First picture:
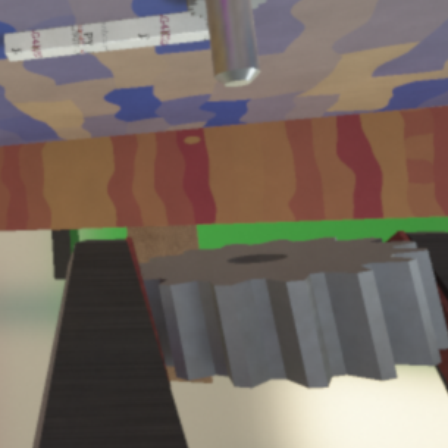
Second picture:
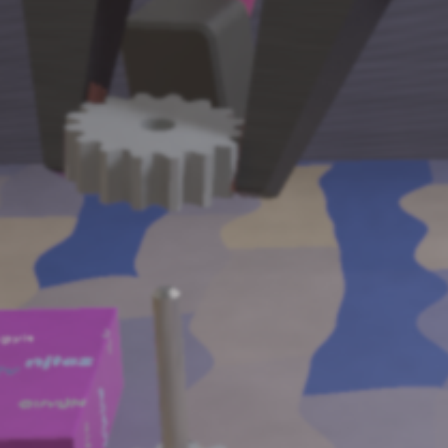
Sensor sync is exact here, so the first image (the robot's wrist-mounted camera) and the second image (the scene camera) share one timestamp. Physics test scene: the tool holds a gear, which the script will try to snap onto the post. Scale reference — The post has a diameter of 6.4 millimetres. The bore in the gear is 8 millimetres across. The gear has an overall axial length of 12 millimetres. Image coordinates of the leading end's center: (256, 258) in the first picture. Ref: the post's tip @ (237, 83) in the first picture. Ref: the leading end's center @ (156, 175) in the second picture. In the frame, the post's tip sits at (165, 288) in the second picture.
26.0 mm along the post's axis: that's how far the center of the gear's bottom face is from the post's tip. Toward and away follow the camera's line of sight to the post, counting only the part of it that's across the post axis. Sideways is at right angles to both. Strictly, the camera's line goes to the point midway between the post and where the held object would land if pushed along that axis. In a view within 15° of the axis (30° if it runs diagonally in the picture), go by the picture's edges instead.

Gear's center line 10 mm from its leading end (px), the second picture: (157, 132)
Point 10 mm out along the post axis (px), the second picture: (162, 245)
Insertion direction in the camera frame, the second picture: [0.02, 0.92, 0.38]
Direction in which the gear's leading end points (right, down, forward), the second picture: [-0.07, 0.87, 0.48]
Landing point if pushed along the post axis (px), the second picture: (163, 289)
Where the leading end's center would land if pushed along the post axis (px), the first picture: (235, 85)
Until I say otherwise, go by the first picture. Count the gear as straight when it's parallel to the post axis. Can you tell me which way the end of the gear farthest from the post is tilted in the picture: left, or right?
Right
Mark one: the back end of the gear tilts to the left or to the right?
right
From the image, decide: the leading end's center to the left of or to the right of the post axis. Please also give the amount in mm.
Left, 0.4 mm
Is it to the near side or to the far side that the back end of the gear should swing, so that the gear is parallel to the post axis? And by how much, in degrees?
Near side, 7°
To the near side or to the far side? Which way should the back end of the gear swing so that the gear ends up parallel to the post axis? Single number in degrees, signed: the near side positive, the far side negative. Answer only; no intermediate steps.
7
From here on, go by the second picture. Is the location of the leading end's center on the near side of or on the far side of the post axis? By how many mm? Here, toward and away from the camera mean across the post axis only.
Near side, 0.7 mm
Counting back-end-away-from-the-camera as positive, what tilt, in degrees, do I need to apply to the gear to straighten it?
7 degrees
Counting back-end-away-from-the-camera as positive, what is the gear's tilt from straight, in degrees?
-7 degrees
